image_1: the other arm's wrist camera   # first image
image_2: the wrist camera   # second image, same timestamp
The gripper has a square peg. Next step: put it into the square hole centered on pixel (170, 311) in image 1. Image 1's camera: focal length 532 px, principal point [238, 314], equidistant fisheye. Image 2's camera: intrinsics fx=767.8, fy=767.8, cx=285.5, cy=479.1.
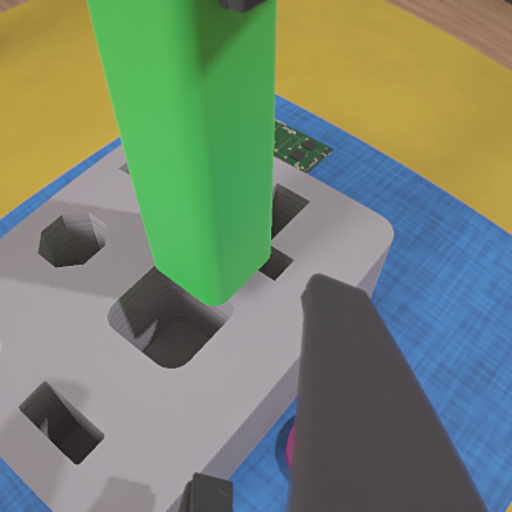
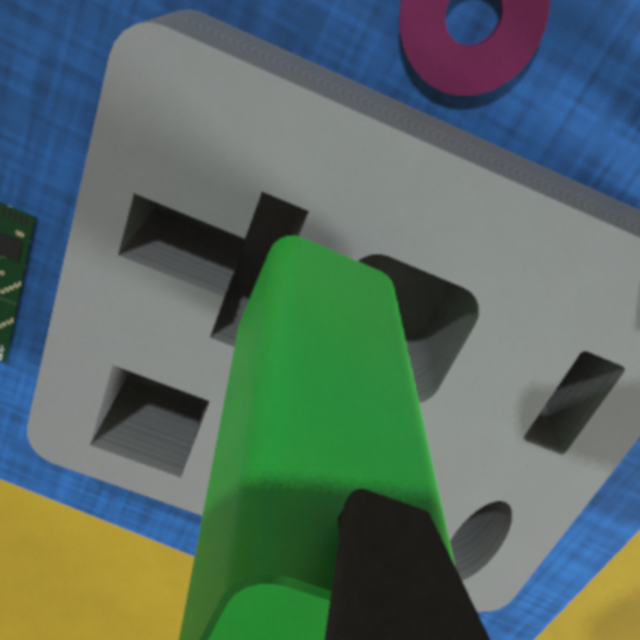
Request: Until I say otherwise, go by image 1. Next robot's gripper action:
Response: Tilt the square peg's back end 2.3 degrees to the right, pivoting on its leading end. Shift the square peg 18.8 mm to the left and 17.2 mm nearer to the camera. Then guide it straight in.
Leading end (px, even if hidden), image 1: [212, 257]
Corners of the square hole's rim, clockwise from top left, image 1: [98, 317], [167, 253], [243, 304], [173, 377]
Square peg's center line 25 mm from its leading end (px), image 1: [207, 216]
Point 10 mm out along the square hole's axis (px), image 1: [167, 296]
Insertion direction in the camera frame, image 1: [-0.01, 0.52, 0.85]
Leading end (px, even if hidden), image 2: [314, 311]
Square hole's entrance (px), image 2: [395, 333]
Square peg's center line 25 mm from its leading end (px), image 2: [314, 351]
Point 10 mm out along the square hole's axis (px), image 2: [396, 347]
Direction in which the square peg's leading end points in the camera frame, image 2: [0.03, -0.58, 0.81]
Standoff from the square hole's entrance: 8.5 mm
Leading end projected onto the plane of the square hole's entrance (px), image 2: [315, 300]
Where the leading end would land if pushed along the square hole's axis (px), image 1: [213, 269]

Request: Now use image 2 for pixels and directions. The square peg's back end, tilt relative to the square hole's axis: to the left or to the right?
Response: Right

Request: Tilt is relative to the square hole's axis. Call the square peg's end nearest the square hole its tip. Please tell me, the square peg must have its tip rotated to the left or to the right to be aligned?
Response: To the right.
